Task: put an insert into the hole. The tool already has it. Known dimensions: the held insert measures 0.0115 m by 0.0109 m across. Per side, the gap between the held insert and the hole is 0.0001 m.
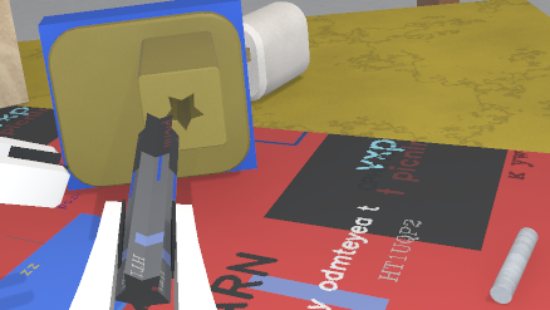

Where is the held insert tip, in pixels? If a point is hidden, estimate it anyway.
(159, 129)
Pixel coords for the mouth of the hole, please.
(183, 111)
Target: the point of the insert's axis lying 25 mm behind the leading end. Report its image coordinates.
(154, 177)
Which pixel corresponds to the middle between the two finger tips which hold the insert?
(148, 220)
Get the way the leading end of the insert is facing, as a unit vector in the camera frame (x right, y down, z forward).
[0.04, -0.41, 0.91]
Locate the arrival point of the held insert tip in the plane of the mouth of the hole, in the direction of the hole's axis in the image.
(159, 113)
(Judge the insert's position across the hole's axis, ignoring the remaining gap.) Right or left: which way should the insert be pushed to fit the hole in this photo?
It should be pushed to the right.
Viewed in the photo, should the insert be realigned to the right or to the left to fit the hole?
Right
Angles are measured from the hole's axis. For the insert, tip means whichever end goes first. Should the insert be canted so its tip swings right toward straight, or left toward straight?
Left
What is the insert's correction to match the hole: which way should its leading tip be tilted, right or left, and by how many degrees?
Left, 3 degrees
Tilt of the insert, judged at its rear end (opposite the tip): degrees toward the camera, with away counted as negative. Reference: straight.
-6°
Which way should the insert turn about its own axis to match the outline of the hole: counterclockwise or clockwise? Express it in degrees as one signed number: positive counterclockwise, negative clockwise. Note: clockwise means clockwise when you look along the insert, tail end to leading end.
+10
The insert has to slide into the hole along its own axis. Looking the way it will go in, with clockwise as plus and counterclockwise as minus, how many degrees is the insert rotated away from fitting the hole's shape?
+10°
